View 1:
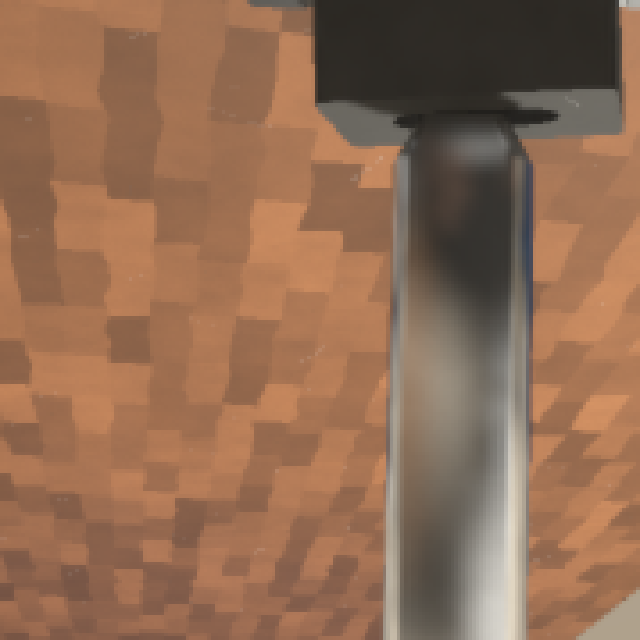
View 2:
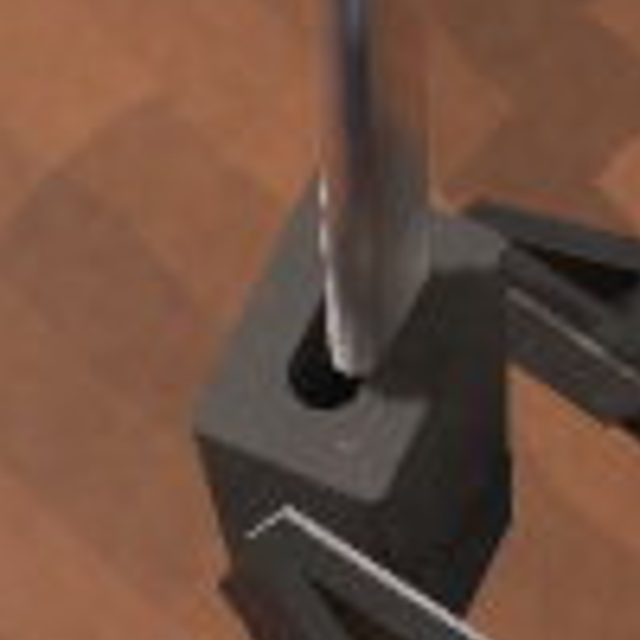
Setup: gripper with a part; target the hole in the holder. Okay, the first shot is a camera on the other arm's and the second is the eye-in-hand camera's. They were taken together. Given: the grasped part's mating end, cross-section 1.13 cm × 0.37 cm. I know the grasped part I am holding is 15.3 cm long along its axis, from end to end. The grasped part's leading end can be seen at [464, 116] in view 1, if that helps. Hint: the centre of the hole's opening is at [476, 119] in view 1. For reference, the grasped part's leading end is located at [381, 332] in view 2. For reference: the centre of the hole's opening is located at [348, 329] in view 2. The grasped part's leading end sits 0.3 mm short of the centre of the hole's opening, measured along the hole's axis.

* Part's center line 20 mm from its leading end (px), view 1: [459, 366]
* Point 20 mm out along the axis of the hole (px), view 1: [483, 365]
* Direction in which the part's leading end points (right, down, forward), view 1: [0.01, -1.00, 0.06]
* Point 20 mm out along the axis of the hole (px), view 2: [331, 213]
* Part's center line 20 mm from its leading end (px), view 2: [377, 206]
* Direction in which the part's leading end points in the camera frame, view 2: [-0.01, 0.41, 0.91]
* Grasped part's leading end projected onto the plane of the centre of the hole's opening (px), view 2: [381, 333]
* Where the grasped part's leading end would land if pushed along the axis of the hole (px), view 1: [464, 112]
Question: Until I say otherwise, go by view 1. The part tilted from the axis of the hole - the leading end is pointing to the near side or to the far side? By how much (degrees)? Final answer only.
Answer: Far side, 1°
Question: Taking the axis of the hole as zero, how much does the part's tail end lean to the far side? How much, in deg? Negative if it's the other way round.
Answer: -1
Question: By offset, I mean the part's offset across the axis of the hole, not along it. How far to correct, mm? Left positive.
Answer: -1 mm
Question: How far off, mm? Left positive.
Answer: 1 mm
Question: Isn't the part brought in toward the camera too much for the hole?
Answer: Yes
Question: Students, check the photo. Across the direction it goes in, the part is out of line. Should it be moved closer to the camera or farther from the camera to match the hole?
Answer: Farther
